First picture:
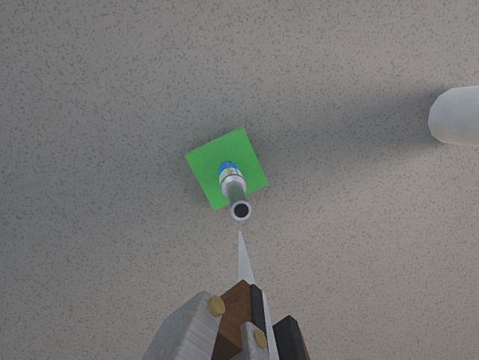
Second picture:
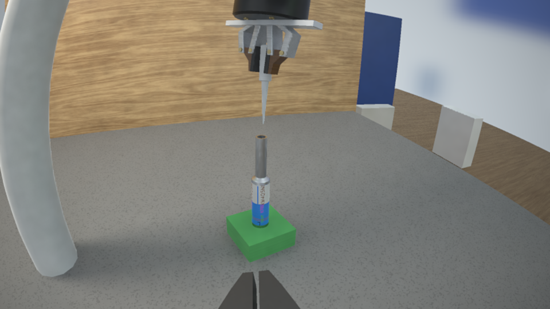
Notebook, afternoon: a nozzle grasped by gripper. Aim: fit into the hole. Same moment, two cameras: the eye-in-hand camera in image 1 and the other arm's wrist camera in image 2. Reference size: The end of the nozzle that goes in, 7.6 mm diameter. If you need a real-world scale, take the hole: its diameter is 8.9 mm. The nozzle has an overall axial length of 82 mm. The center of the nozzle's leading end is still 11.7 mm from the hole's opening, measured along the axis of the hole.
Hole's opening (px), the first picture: [241, 210]
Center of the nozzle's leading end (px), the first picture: [239, 232]
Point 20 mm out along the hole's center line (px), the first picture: [246, 224]
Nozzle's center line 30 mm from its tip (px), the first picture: [245, 270]
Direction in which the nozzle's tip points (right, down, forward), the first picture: [-0.08, -0.37, 0.93]
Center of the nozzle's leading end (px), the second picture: [263, 123]
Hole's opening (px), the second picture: [261, 136]
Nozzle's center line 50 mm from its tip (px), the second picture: [265, 76]
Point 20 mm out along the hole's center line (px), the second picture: [261, 118]
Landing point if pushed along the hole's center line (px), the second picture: [263, 134]
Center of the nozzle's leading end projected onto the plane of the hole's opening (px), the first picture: [237, 223]

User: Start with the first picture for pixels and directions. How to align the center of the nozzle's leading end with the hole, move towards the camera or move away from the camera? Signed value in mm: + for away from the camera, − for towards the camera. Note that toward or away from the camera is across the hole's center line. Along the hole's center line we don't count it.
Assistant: -6.9

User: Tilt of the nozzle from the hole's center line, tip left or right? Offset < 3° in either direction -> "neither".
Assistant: Right

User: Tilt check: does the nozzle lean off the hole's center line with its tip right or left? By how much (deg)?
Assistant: Right, 4°

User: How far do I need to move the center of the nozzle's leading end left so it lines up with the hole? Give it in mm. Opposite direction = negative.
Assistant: -4.2

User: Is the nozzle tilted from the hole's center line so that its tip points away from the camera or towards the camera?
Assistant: Towards

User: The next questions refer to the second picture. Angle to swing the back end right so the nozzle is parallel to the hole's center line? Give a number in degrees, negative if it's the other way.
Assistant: -1
